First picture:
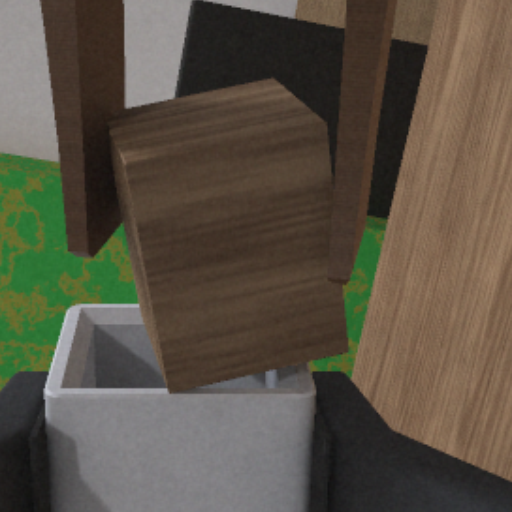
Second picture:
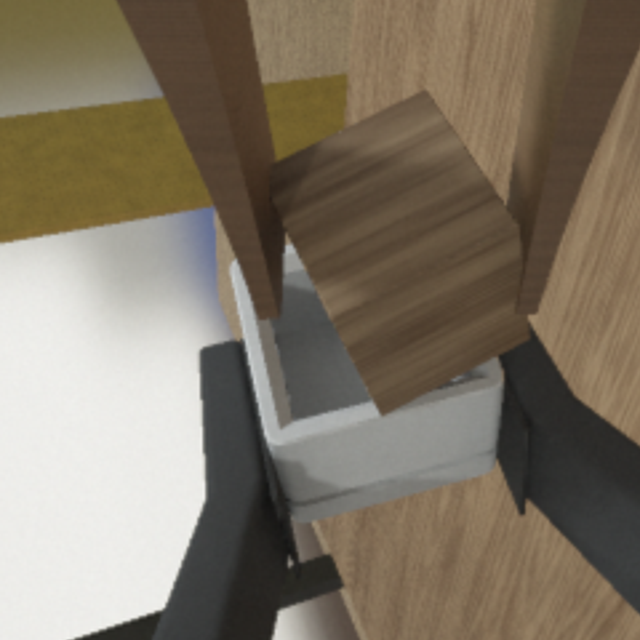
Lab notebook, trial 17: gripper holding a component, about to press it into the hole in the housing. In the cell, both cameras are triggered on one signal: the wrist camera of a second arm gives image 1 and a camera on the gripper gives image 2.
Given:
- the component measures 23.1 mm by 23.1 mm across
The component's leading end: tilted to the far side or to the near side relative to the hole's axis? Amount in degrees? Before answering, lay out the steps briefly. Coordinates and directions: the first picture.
If it were straight, the component would be seen about 69° from end-on
It's seen about 63° from end-on
Its rear end leans 69 - 63 = 6° to the near side, so its leading end points to the far side
Final answer: 6 degrees to the far side
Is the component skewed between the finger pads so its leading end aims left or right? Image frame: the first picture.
right
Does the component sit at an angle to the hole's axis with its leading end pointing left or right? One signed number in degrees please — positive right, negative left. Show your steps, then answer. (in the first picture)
Leading end at (239, 334)
20 mm back along its center line: (217, 193)
If it were straight, that would be at (242, 187)
The difference has a component of 24.9 px left
At about 7.99 px/mm, that's 24.9 / 7.99 = 3.1 mm
Its rear end leans asin(3.1 / 20) = 9° that way, so its leading end points right
Final answer: 9
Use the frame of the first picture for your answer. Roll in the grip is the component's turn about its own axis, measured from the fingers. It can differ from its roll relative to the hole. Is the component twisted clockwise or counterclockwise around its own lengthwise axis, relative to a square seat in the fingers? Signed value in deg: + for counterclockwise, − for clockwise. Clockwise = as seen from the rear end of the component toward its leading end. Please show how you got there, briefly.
Across its leading end, its midline runs from (154, 353) to (322, 315)
Square in the fingers, that would run from (156, 336) to (325, 332)
So it's rolled about 25° counterclockwise
Final answer: 25
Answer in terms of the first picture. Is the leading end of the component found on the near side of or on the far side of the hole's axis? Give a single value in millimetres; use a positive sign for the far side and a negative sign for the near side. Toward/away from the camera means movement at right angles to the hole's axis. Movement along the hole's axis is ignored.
-3.5
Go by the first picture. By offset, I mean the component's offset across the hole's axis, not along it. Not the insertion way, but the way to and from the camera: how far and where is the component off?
3.5 mm too close to the camera
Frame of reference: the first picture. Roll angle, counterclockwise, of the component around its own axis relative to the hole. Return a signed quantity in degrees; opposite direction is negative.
10
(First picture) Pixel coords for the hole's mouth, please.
(180, 344)
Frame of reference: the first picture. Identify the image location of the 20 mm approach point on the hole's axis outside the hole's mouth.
(180, 202)
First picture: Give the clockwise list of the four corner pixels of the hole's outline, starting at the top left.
(93, 312), (267, 312), (282, 382), (77, 381)
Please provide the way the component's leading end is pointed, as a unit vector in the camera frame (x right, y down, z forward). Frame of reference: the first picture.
[0.16, 0.86, 0.48]
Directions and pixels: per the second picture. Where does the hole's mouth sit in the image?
(361, 317)
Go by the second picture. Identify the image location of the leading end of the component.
(419, 313)
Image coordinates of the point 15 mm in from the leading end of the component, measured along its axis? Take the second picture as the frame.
(402, 260)
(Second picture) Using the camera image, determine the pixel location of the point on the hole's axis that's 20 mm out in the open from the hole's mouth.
(350, 228)
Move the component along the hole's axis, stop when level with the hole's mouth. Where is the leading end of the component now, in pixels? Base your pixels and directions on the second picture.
(419, 325)
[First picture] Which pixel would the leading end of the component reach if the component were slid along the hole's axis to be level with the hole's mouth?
(238, 354)
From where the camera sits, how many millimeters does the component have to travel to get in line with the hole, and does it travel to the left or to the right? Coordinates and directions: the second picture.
8.4 mm, to the left
